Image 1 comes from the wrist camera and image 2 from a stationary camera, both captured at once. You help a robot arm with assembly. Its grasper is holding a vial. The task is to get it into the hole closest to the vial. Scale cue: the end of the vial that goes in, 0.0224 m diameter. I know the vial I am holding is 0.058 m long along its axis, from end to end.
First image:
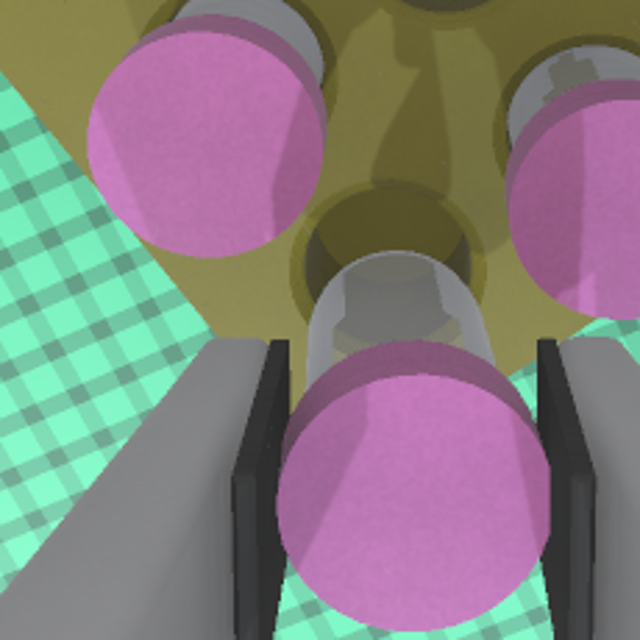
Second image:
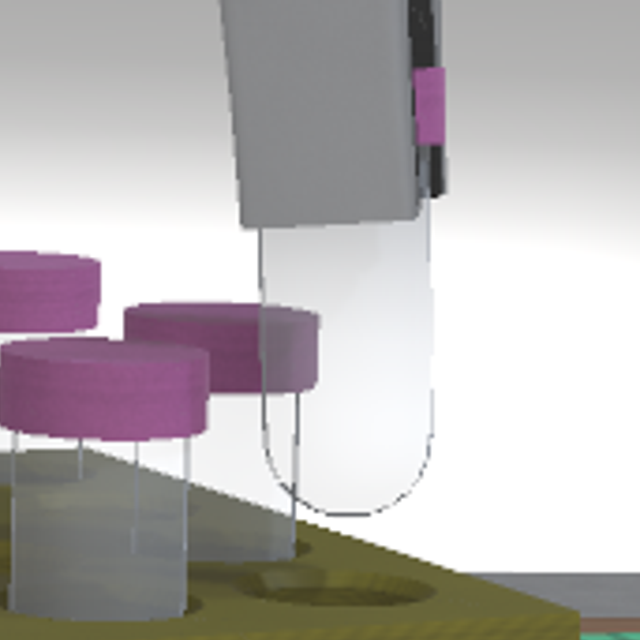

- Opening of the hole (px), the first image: [387, 272]
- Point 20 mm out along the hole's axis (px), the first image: [385, 330]
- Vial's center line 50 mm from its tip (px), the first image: [412, 471]
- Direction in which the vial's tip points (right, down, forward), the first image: [-0.05, -0.20, 0.98]
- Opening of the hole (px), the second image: [333, 587]

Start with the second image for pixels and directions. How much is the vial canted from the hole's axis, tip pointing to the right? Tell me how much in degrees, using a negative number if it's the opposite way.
4

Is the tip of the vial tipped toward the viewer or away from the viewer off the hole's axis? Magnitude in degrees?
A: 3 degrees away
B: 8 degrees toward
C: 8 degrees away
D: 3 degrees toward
D
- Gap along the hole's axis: 0.009 m
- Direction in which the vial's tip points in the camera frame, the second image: [0.03, 0.98, 0.18]
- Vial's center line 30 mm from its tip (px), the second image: [345, 287]

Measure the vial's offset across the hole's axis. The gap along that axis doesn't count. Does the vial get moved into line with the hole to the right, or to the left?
left

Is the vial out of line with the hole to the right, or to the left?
right
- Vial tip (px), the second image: [350, 517]
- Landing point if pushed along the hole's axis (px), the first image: [393, 284]
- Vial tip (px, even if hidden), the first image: [393, 311]
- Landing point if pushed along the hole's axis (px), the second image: [347, 587]
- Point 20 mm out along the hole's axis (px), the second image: [339, 437]
